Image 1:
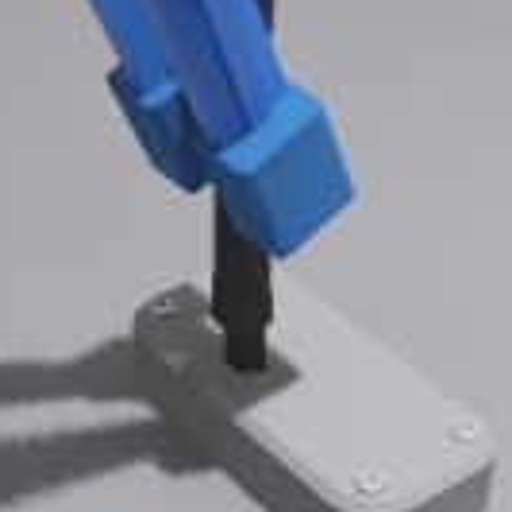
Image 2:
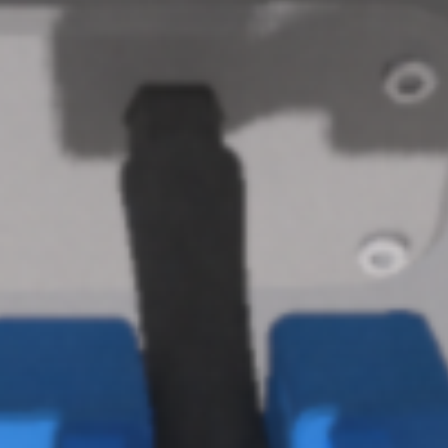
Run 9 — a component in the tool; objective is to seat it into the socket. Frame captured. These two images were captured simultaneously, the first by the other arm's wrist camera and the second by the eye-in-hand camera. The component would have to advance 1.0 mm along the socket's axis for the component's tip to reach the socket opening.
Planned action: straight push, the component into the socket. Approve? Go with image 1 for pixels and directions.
Yes. It's lined up and straight, so push it straight in.
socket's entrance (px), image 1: (242,360)
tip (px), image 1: (242,355)
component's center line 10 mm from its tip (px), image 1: (242,297)
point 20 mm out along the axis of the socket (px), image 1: (242,241)
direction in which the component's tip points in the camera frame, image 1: [-0.05, 0.70, 0.72]
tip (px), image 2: (175,113)
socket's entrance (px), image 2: (174,104)
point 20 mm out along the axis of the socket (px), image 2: (192,298)
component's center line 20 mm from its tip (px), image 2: (193,307)
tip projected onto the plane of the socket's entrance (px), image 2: (174,104)
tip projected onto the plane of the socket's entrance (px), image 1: (242,360)
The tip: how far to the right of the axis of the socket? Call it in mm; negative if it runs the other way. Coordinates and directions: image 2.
0.0
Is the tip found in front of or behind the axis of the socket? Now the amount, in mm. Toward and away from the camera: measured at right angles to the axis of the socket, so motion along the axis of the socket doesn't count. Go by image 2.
0.0 mm
